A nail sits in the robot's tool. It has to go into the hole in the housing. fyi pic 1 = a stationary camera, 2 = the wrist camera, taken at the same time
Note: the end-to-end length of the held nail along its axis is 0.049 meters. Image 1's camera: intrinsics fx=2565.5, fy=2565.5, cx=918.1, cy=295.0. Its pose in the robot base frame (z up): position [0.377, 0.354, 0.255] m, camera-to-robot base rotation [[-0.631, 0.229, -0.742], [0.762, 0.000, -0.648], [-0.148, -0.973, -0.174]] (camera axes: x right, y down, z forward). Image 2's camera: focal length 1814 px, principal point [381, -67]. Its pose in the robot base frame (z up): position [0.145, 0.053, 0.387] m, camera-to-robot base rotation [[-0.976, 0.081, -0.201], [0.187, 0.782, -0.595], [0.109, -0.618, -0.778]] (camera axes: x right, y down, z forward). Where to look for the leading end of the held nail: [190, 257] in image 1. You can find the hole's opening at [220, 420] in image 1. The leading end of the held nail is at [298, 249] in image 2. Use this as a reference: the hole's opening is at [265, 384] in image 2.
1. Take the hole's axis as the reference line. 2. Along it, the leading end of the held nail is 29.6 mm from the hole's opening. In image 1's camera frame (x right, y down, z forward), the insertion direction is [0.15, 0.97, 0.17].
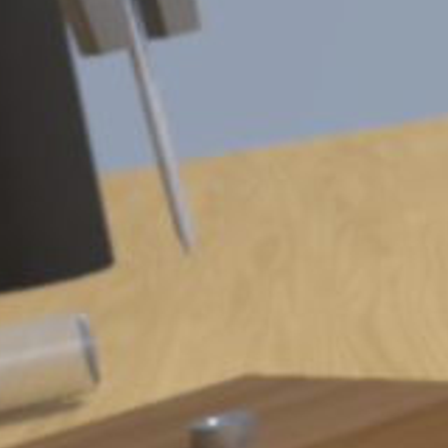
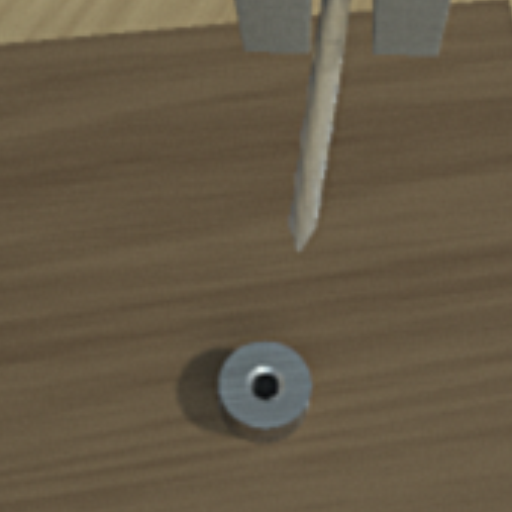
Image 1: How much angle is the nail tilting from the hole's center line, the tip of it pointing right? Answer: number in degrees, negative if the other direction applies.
3
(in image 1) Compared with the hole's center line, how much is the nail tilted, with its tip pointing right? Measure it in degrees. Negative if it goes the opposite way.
3
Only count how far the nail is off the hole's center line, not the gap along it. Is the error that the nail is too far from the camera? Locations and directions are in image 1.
Yes
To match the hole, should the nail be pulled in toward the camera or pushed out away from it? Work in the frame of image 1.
Pulled in
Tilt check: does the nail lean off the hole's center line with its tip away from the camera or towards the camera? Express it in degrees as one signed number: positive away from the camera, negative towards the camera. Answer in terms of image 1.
-9
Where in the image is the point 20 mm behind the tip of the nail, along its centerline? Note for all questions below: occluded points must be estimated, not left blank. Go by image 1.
[163, 149]
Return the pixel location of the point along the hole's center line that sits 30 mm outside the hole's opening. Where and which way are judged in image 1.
[187, 258]
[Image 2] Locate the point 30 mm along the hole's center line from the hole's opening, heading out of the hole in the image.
[281, 272]
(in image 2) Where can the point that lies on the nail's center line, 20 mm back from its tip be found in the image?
[316, 133]
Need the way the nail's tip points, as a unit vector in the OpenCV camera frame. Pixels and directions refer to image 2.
[-0.12, 0.74, 0.66]
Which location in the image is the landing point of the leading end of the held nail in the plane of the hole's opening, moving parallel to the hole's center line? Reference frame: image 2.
[281, 361]
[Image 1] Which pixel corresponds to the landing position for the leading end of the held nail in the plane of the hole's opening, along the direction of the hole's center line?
[222, 416]
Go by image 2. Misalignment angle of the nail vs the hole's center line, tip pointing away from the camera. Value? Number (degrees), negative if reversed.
-10
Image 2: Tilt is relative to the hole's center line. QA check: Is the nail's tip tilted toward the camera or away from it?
The tip is tilted 10° toward the camera.
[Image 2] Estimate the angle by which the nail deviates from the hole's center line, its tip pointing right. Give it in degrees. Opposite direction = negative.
0
